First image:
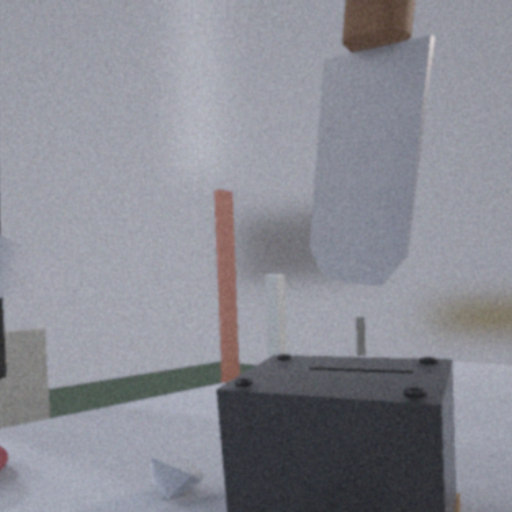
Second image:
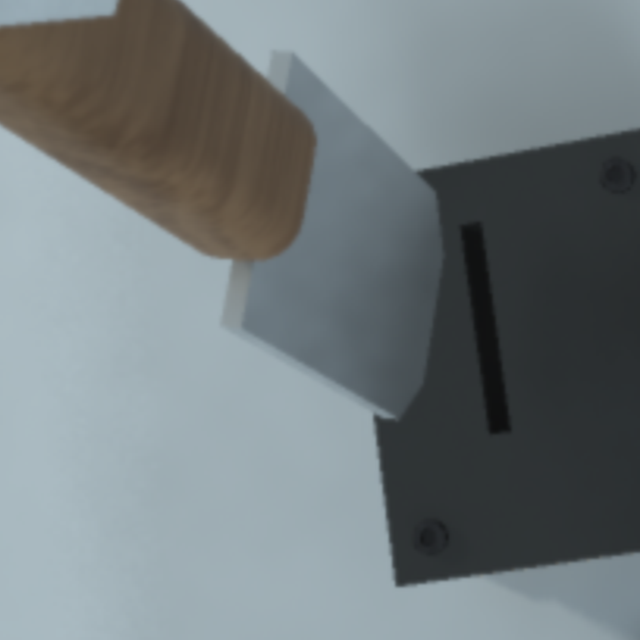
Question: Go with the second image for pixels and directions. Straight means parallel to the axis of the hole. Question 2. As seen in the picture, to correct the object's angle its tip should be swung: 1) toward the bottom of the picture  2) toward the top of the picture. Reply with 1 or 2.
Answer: 2
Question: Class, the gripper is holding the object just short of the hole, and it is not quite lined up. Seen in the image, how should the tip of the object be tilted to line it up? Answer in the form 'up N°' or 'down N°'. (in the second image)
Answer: up 9°
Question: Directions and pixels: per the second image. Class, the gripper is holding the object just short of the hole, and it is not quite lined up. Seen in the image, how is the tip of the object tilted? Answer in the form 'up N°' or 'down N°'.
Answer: down 9°
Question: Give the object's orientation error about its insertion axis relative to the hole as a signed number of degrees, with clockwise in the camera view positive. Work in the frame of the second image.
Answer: 15°
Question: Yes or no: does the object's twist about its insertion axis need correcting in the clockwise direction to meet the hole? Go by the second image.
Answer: No
